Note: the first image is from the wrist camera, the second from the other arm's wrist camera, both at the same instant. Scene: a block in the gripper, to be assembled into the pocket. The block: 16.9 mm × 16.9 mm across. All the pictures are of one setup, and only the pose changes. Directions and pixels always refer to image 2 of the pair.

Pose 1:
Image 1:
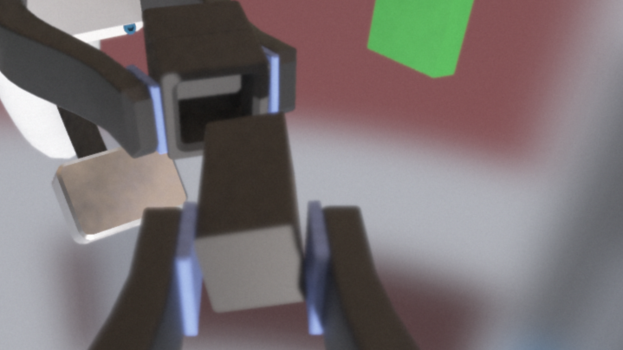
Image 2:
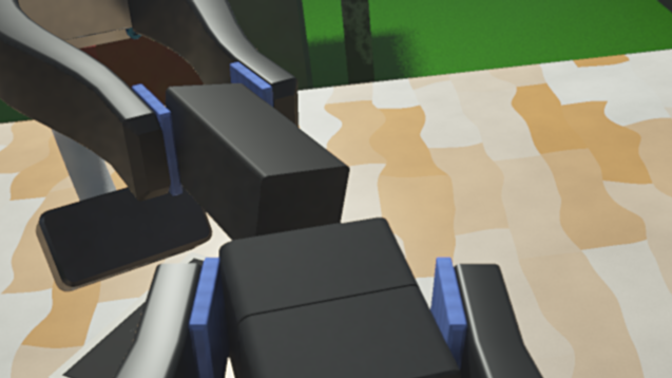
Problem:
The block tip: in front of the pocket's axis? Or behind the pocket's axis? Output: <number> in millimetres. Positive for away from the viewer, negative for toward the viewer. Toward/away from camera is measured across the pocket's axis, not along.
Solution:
2
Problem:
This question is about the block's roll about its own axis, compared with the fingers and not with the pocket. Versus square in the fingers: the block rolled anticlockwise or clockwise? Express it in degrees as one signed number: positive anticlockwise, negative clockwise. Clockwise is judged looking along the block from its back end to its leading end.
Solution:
9.9
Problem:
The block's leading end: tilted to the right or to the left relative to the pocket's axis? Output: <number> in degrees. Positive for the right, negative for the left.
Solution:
17.5
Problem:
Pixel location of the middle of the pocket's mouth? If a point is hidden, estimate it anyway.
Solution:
(302, 285)
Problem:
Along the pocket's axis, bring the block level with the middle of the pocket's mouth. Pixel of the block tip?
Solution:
(327, 283)

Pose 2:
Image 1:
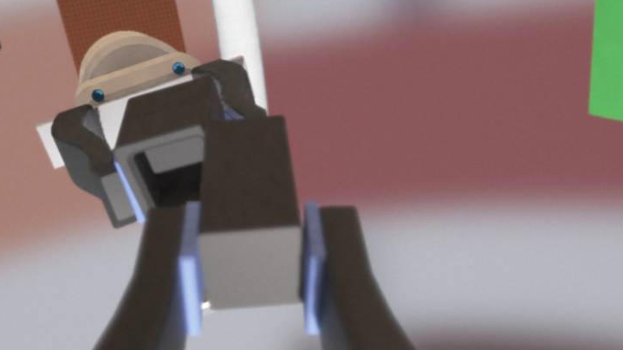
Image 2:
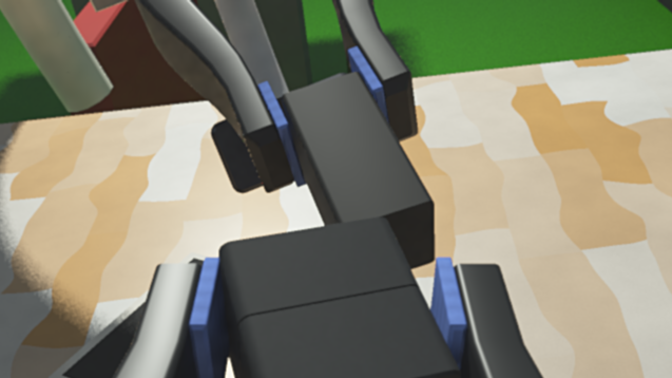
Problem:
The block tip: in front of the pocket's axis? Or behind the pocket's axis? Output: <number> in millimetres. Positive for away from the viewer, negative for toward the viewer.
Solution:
15
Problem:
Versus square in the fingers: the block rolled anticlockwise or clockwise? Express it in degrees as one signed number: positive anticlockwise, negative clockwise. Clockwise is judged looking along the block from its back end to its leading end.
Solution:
4.0
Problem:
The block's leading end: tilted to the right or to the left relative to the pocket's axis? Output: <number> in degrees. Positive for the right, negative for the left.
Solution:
0.8
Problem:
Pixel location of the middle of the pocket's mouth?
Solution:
(302, 285)
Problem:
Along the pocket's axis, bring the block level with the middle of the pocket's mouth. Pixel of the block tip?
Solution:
(414, 297)

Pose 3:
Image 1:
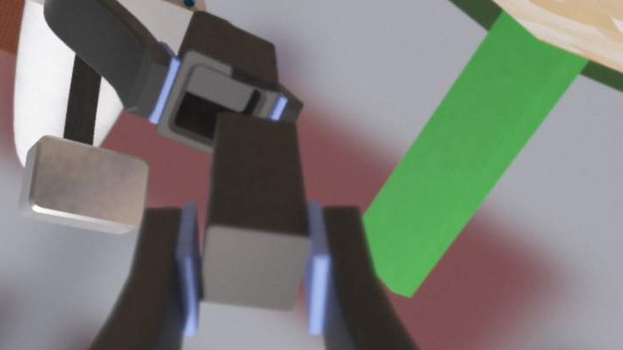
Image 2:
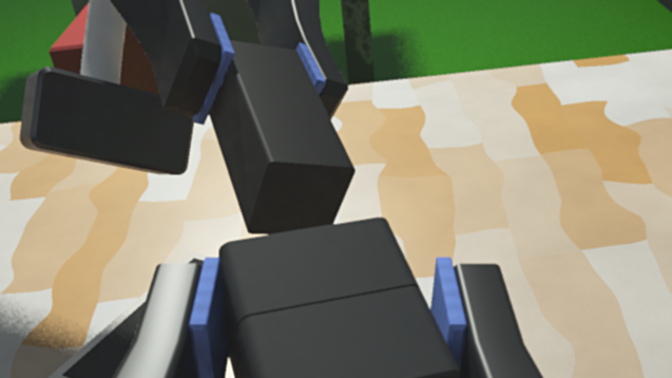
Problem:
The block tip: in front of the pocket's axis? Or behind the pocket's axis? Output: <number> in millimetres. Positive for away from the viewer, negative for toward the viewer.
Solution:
8
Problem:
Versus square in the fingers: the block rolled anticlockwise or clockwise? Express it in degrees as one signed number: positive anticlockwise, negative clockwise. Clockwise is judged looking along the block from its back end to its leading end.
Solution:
-9.6
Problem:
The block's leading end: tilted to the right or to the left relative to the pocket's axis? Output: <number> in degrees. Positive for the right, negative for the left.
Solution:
0.7
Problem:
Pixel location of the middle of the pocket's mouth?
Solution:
(302, 285)
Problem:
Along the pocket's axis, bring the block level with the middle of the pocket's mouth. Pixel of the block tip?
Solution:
(340, 303)

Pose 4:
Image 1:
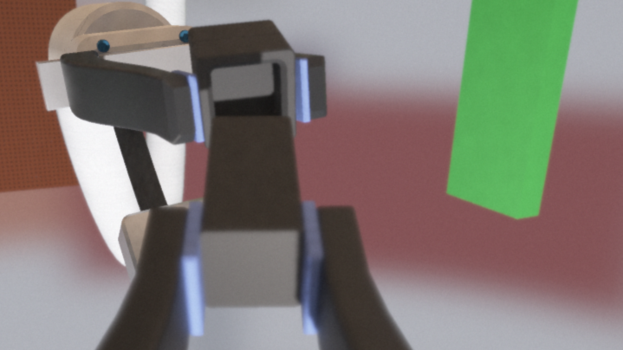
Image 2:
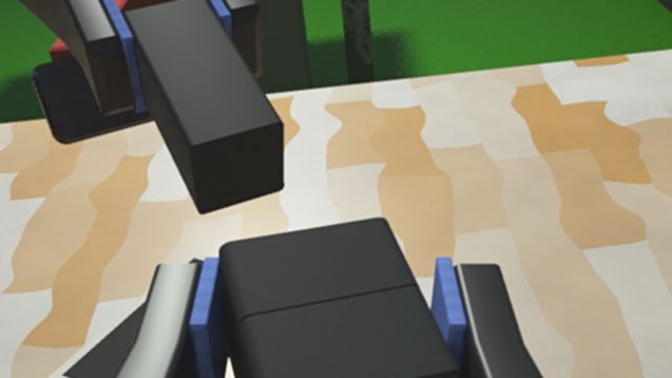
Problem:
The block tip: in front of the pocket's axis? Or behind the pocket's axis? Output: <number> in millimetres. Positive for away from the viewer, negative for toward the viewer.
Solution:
-1
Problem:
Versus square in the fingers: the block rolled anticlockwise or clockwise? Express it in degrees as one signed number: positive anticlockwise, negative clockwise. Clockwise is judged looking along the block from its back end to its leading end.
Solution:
0.0
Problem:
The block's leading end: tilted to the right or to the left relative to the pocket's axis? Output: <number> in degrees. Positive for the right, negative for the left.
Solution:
7.9
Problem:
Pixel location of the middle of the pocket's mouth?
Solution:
(302, 285)
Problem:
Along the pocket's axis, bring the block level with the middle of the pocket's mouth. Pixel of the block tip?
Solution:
(278, 288)
